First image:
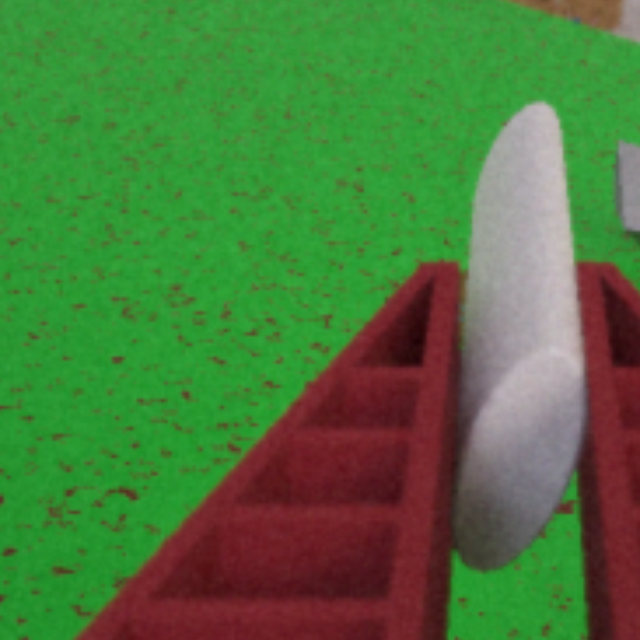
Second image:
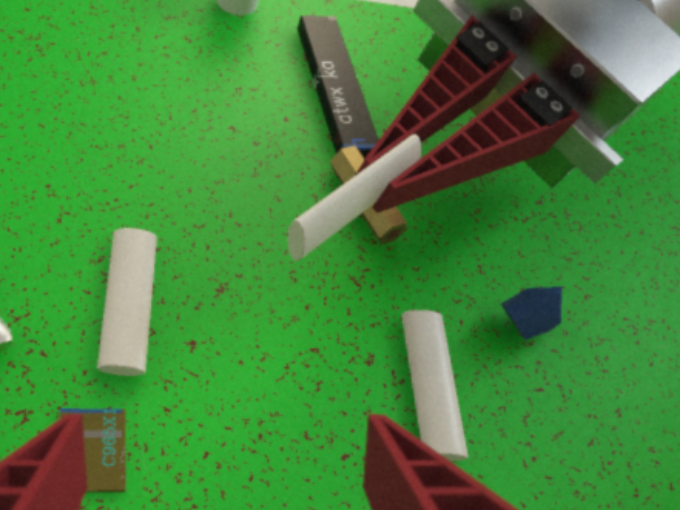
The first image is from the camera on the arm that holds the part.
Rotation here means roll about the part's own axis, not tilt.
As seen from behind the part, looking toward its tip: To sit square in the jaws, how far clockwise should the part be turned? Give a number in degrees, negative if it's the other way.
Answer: -19
